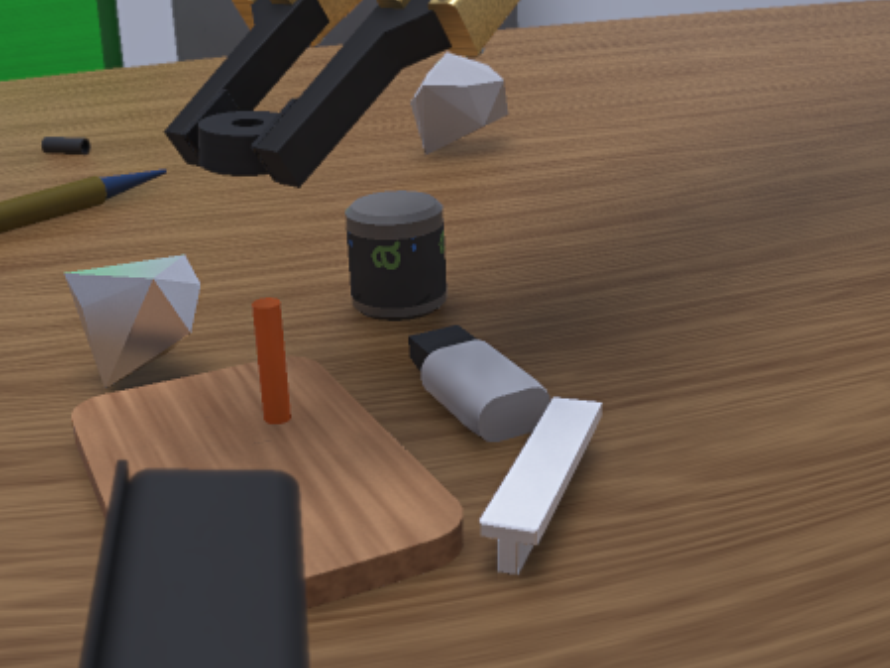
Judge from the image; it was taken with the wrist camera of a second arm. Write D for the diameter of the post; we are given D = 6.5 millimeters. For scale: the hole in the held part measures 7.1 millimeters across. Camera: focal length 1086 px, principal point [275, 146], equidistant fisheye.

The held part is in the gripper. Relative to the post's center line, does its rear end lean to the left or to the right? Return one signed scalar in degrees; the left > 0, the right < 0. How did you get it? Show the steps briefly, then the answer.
Leading end at [248, 162]
10 mm back along its center line: [247, 117]
If it were straight, that would be at [244, 117]
The difference has a component of 3.0 px to the right
At about 4.63 px/mm, that's 3.0 / 4.63 = 0.6 mm
Its rear end leans asin(0.6 / 10) = 3° that way, so its leading end points to the left
Answer: -3
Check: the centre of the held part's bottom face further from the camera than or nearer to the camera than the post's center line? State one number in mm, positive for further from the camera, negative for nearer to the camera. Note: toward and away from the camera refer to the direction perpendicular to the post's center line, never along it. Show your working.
Leading end at [248, 162], post at [266, 302]
Gap along the axis ≈ 33.5 mm
Pushed straight on, it lands at [262, 304]
Its miss has a component of 0.9 px nearer to the camera
Scale that way ≈ 1.63 px/mm
Offset = 0.9 / 1.63 = 0.6 mm
Answer: -0.6
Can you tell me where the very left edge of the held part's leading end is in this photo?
[199, 163]
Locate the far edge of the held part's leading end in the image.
[247, 148]
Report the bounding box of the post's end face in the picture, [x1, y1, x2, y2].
[251, 297, 280, 308]
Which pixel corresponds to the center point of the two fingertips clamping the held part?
[228, 158]
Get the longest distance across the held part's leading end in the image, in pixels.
99 px
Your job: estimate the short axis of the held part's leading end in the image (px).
28 px
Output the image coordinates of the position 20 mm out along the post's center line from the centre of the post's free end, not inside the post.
[257, 219]
